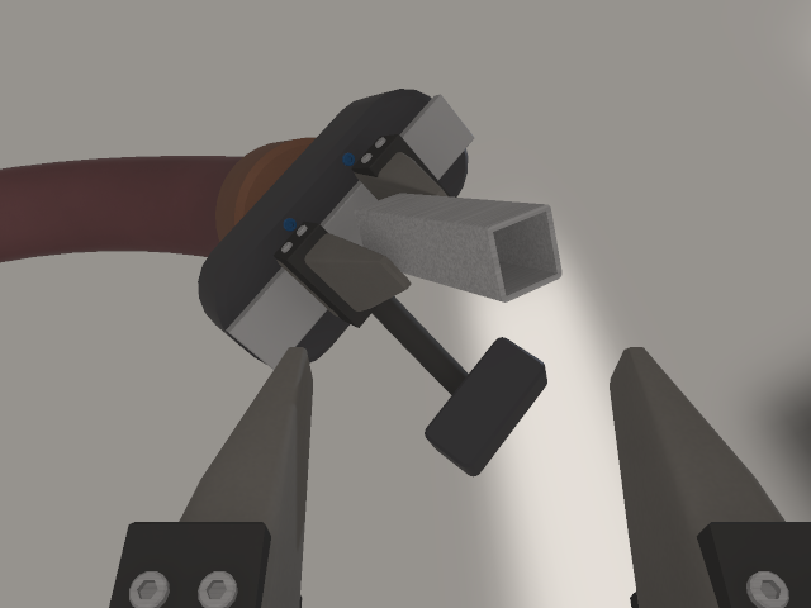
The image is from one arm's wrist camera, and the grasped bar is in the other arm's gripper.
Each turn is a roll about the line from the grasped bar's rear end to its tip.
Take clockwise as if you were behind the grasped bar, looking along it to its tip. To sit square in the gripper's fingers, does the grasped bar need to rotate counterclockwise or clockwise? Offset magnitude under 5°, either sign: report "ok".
Clockwise
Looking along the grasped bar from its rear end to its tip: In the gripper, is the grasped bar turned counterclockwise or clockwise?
Counterclockwise
